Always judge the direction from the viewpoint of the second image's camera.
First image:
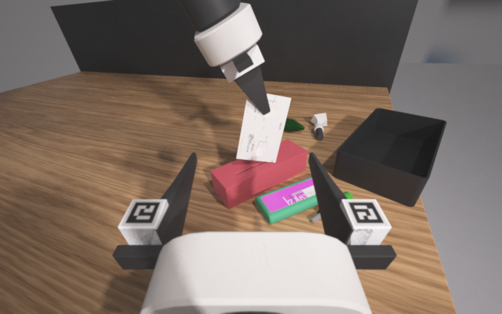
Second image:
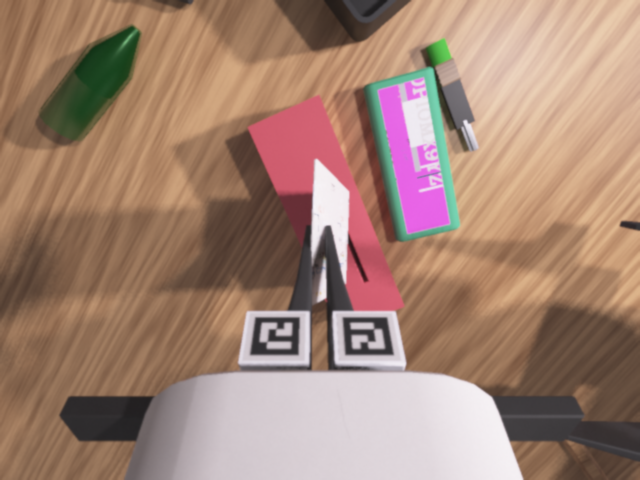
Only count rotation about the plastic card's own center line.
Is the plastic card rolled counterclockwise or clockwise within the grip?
Clockwise
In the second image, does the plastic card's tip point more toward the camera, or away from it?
Away
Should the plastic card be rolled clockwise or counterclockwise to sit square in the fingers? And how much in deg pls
Counterclockwise, 2 degrees
